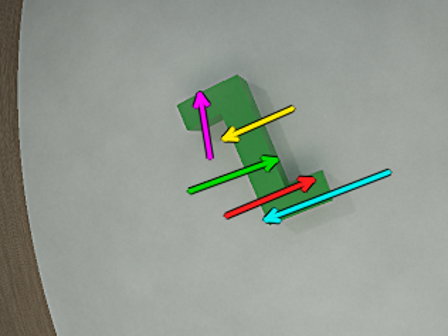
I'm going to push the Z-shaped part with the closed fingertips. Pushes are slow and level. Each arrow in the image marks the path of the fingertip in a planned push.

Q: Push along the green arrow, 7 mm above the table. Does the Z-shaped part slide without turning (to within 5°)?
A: No

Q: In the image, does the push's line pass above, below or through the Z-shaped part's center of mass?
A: Below it

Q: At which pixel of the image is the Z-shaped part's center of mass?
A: [256, 149]

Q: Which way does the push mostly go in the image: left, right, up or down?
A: right

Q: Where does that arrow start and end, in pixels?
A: From [190, 191] to [275, 159]
